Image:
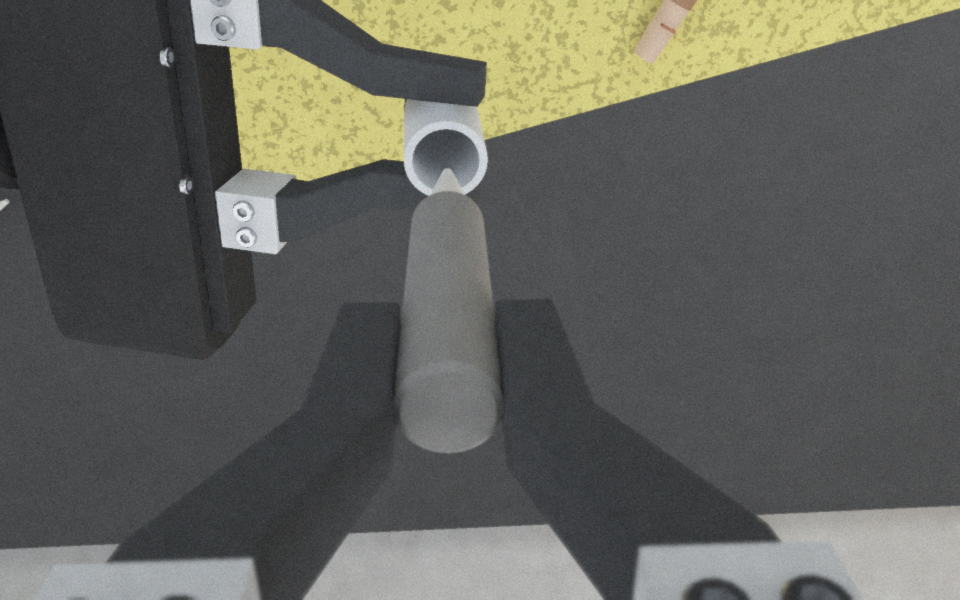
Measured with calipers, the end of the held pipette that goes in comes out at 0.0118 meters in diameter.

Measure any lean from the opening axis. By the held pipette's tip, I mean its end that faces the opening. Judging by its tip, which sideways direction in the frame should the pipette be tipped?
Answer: Left

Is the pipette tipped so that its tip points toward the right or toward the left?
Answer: Its tip points toward the right.

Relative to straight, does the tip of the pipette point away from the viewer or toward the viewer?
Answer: away
